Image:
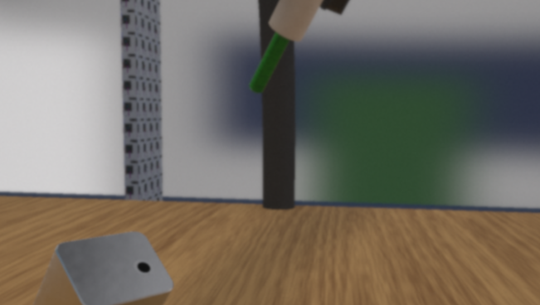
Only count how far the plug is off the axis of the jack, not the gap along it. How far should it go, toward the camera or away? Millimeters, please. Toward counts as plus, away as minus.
-3.0 mm

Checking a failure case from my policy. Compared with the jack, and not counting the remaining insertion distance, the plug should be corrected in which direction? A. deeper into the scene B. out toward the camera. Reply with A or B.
A

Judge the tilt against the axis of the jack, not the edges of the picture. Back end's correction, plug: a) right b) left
a

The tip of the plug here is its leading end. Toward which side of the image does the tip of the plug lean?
Right

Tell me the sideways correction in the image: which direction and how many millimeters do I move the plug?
Left, 3.4 mm

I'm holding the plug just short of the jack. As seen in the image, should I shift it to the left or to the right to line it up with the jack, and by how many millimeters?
To the left, 3.4 mm
